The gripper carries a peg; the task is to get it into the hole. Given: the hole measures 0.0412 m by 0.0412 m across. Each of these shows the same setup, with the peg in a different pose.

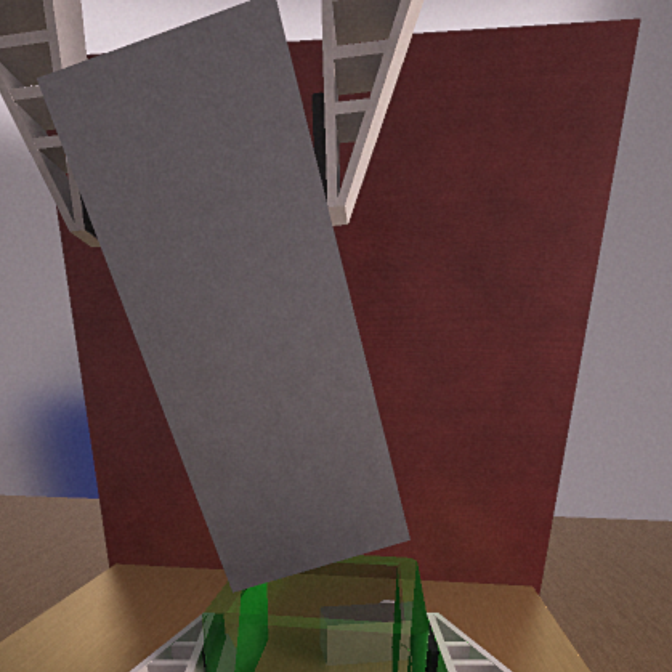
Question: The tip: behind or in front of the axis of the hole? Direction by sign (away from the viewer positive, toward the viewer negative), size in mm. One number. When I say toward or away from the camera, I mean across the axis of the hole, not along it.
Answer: -5
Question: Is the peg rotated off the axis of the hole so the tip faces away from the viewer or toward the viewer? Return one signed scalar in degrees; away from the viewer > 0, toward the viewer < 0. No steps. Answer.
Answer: -1
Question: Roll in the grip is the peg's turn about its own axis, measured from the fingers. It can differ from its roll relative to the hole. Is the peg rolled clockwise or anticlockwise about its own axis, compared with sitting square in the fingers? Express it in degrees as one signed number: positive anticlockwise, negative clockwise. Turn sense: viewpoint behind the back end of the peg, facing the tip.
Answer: 9
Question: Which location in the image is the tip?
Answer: (317, 542)
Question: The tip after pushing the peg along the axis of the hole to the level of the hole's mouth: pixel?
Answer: (316, 592)

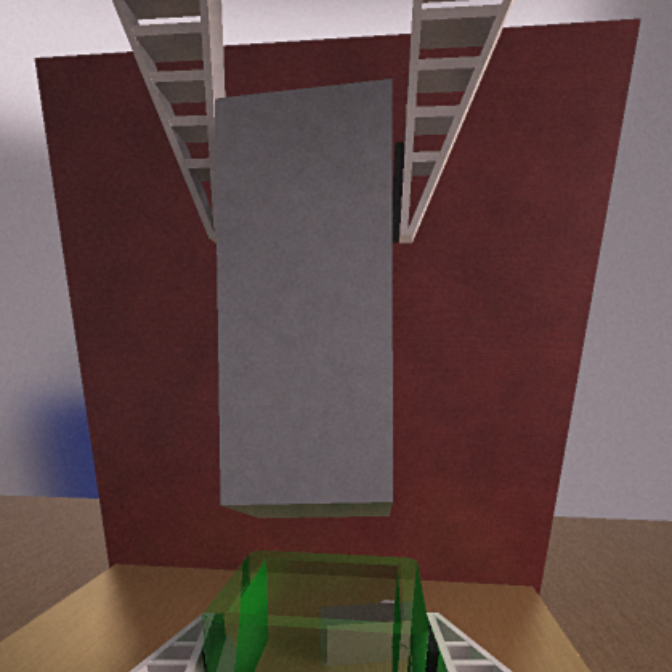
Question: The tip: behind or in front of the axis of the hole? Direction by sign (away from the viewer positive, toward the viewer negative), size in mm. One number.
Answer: 6
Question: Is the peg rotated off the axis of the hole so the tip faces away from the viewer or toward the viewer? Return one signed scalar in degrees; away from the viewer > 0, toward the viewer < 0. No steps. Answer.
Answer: -19
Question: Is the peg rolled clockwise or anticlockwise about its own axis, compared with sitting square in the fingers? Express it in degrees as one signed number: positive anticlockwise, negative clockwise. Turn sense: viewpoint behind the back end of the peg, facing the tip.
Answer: -1
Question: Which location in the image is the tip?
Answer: (315, 511)
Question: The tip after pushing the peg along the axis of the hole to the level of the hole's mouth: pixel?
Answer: (315, 576)

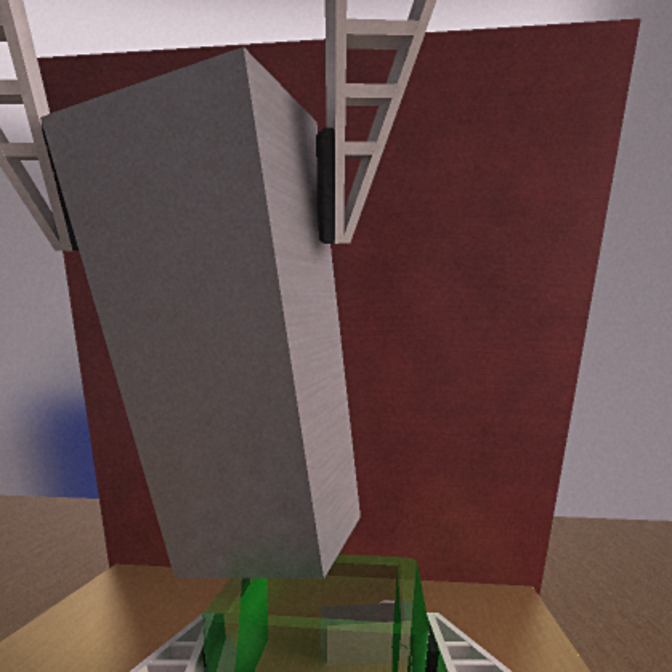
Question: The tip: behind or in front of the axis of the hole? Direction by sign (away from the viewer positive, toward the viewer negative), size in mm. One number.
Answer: 7
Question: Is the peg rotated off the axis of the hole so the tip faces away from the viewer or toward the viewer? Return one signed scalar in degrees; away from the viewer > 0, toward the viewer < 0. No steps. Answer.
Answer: 4
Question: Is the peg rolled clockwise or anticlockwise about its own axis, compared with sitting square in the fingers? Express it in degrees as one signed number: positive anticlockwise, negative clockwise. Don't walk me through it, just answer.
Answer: -26
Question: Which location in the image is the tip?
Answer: (274, 545)
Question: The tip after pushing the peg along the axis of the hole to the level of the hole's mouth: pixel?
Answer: (275, 575)

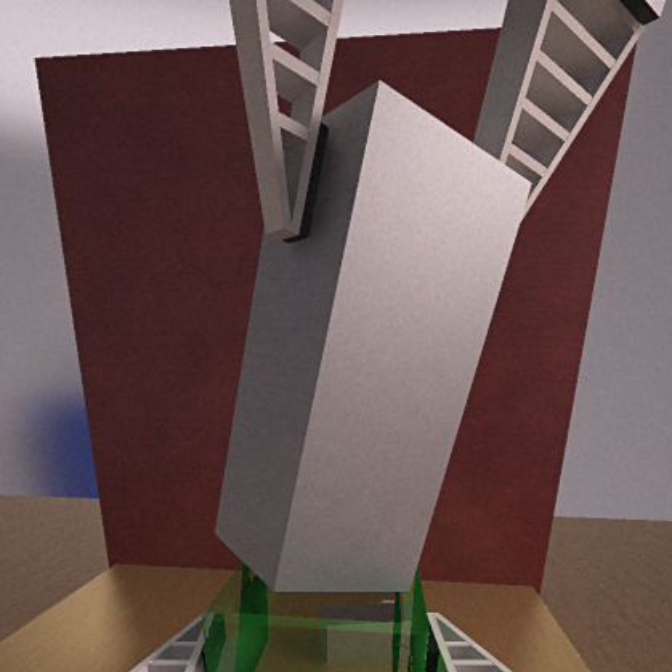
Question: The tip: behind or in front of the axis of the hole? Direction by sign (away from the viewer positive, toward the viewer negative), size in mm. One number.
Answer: 3
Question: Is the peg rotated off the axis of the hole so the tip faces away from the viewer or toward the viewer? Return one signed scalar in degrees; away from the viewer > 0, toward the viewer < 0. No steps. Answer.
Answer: -2
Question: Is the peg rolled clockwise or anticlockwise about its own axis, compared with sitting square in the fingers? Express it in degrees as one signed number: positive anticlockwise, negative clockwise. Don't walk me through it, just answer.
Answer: 0
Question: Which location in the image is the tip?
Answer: (308, 561)
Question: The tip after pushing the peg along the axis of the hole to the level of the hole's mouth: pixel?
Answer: (308, 580)

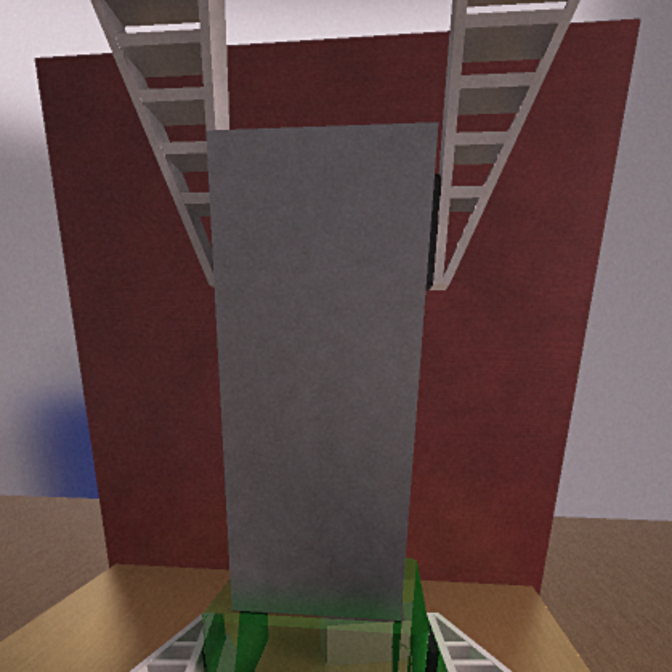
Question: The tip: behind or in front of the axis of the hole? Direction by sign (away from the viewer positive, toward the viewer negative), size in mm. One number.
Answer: 0
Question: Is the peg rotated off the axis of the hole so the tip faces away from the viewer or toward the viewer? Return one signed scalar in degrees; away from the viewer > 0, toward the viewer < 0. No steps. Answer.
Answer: 0
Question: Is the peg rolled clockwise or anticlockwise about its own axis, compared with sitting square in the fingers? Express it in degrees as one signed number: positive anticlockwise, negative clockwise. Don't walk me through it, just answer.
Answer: 0
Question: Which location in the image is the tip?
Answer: (324, 583)
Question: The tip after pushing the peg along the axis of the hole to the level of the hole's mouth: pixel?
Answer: (324, 584)

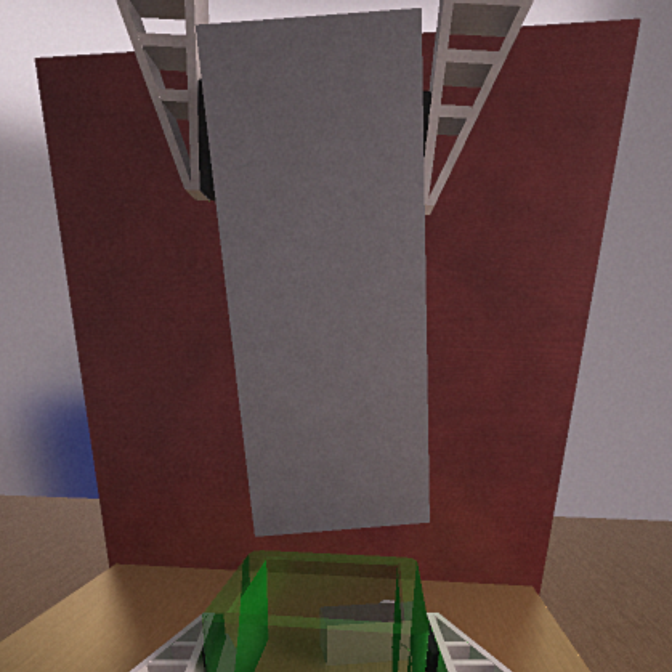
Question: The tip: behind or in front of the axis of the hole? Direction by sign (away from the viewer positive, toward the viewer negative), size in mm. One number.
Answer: 4
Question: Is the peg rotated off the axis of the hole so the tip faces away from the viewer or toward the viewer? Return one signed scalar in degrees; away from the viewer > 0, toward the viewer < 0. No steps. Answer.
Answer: -4
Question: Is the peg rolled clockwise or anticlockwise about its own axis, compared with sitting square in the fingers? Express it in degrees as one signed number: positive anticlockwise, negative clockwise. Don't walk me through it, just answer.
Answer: 5
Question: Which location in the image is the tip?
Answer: (337, 514)
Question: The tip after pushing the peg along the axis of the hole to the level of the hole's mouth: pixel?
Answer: (335, 579)

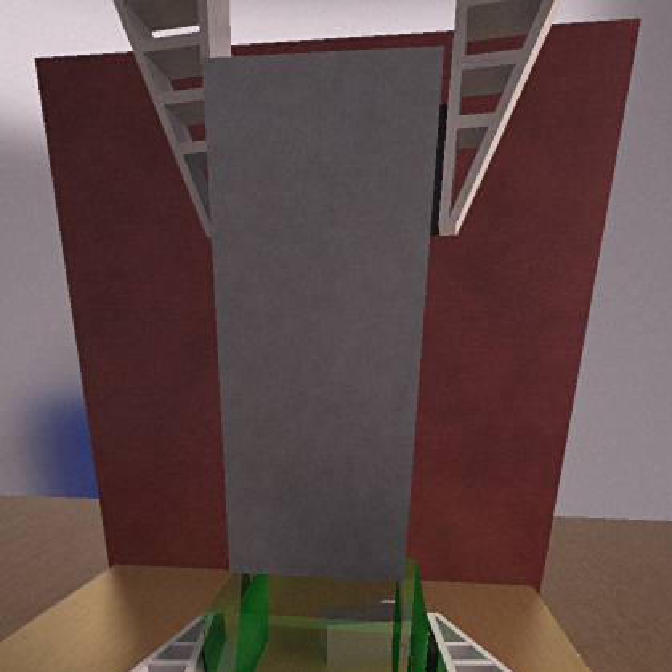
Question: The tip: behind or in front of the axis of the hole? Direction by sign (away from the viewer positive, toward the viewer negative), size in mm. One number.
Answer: 0
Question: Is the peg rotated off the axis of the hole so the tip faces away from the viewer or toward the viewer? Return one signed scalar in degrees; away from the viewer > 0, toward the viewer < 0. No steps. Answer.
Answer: 0
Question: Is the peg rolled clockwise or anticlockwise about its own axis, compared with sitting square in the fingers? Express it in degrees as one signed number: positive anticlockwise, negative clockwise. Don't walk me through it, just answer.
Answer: 8
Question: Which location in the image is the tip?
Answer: (324, 549)
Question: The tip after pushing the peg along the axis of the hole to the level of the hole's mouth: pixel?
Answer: (323, 584)

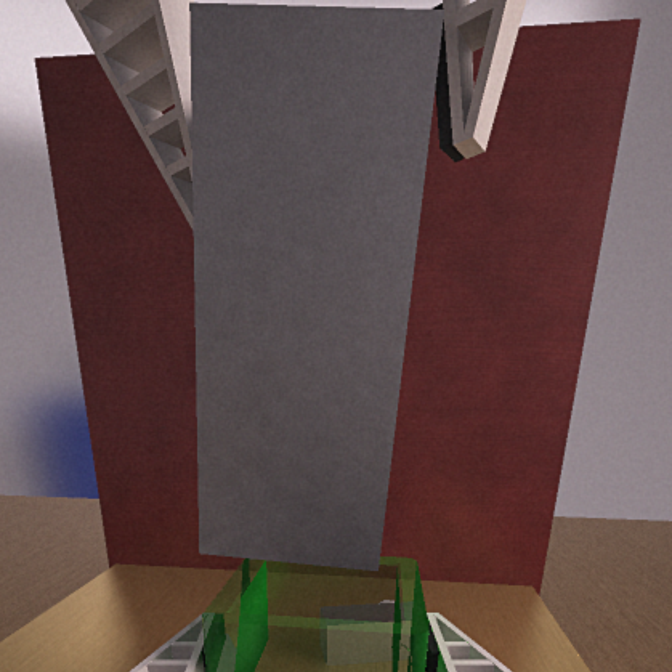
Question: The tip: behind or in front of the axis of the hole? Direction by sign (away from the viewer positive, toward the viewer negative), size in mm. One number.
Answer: -2
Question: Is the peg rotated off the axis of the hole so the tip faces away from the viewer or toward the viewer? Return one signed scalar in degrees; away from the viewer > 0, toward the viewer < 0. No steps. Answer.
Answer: 0
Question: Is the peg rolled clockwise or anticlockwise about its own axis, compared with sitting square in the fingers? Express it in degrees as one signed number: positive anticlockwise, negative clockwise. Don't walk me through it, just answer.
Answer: 24
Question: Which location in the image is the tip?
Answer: (300, 536)
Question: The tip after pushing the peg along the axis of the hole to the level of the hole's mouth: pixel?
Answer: (300, 587)
